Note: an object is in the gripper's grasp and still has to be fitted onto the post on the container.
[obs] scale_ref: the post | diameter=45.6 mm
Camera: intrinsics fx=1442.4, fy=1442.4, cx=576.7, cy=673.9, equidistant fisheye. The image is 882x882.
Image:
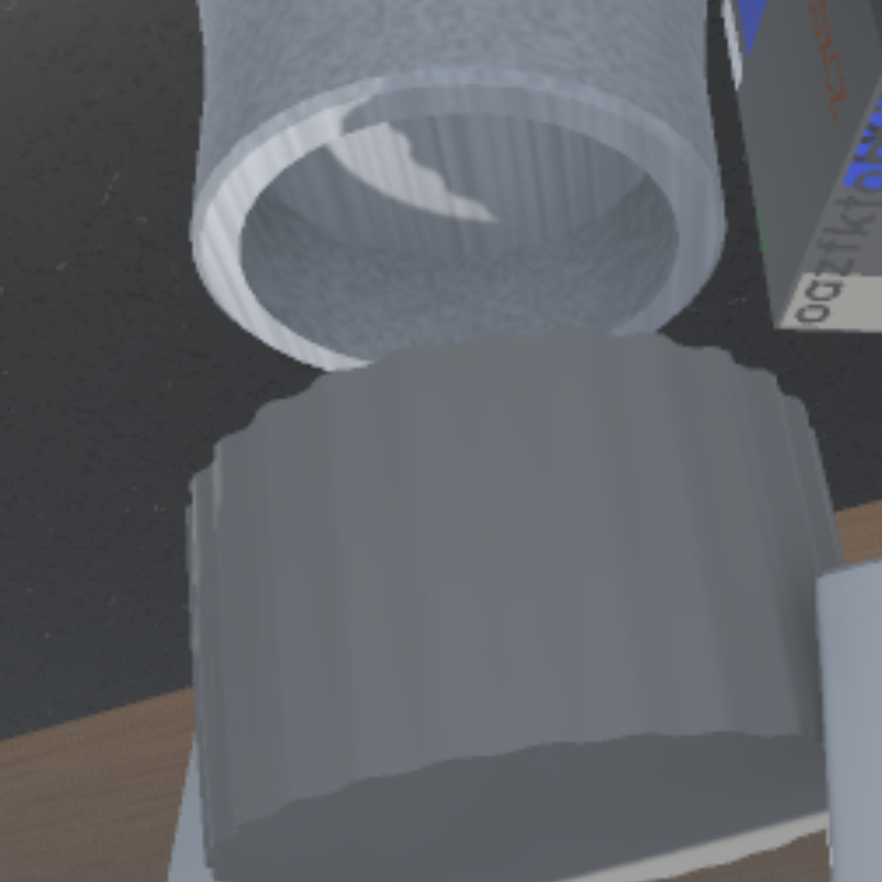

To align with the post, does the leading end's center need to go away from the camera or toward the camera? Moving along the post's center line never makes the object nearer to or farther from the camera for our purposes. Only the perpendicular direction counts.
toward
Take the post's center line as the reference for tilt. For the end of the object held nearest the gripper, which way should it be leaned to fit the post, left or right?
left
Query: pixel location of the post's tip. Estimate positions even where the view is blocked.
(459, 257)
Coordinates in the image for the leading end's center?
(504, 501)
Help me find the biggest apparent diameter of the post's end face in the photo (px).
513
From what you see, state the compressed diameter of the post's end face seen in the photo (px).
301
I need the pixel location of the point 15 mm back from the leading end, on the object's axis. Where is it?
(527, 672)
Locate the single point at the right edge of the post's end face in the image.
(714, 251)
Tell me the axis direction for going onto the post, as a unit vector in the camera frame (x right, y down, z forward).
[-0.06, -0.94, 0.33]
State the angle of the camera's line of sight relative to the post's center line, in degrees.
54
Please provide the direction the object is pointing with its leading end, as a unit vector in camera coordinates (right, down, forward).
[-0.14, -0.94, 0.32]
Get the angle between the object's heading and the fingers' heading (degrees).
6
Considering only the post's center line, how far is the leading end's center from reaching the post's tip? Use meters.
0.021 m
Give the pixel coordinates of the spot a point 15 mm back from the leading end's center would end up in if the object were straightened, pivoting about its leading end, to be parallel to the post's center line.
(512, 673)
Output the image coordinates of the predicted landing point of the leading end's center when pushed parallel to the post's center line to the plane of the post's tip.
(495, 294)
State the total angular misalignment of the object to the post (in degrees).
5
